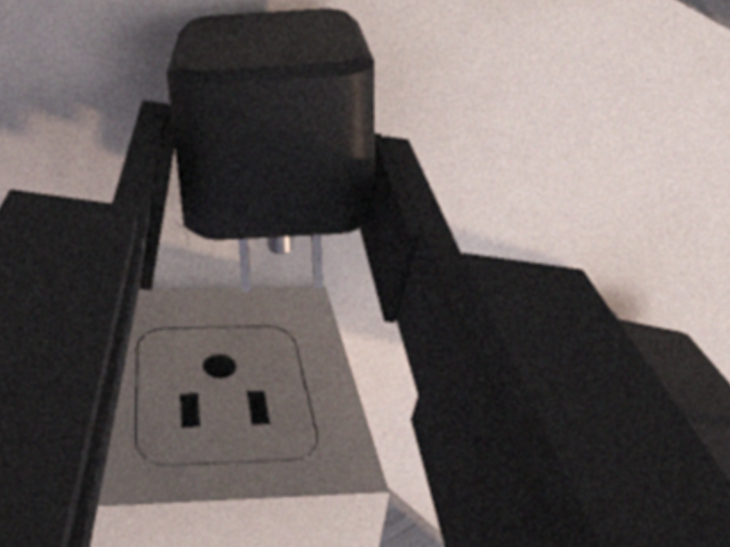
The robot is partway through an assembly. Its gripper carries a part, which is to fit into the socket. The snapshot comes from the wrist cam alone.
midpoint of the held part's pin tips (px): [281, 266]
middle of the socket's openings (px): [221, 388]
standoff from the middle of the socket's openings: 24.2 mm
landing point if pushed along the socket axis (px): [271, 365]
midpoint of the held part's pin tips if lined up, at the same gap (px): [228, 286]
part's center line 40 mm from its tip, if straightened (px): [301, 66]
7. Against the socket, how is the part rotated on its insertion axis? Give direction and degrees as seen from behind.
Clockwise 7°
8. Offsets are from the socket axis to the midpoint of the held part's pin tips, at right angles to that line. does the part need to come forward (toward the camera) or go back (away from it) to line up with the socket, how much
forward, 7.4 mm
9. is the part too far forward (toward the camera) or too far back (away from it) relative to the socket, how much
too far back, 7.4 mm
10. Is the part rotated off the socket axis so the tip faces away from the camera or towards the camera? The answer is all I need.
towards
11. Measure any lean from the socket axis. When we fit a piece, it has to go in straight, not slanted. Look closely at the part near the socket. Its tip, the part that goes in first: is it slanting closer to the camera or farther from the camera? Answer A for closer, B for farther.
A
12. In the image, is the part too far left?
No
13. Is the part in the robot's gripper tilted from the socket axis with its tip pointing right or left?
right
